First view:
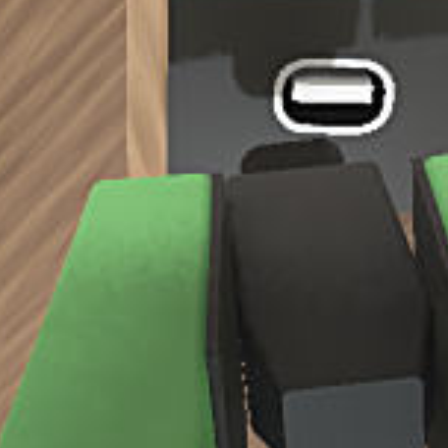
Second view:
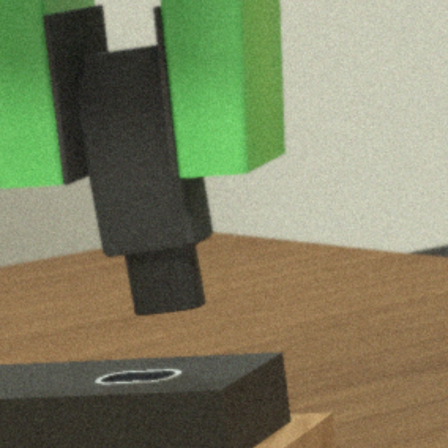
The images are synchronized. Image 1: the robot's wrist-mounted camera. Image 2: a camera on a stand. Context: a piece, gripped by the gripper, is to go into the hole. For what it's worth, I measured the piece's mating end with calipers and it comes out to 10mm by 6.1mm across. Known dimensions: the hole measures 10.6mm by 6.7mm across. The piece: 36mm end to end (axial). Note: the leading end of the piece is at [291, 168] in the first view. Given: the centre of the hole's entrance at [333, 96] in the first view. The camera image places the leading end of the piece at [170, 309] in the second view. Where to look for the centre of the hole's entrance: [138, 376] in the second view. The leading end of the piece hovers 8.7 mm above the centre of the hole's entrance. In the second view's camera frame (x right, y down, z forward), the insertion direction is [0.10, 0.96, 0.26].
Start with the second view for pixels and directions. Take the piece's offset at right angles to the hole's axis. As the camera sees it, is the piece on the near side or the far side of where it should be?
the far side
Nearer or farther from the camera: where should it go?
nearer
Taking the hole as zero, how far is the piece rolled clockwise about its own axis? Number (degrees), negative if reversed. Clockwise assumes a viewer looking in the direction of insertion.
-7
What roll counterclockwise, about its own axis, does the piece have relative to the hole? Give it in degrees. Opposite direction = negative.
7
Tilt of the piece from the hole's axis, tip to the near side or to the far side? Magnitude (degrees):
near side, 1°
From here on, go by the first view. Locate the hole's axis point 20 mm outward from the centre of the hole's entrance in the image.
[356, 193]
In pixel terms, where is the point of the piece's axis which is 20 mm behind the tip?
[320, 287]
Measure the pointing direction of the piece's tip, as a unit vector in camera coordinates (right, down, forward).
[-0.07, -0.42, 0.90]
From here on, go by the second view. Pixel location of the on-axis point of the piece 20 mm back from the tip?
[145, 168]
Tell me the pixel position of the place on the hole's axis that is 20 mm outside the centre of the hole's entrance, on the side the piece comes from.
[118, 236]
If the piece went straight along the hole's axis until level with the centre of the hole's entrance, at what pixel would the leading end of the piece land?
[178, 369]
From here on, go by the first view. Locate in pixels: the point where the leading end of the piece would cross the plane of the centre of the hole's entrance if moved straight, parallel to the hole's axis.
[286, 129]
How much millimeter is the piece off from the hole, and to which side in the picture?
5 mm to the left
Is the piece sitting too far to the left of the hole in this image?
Yes
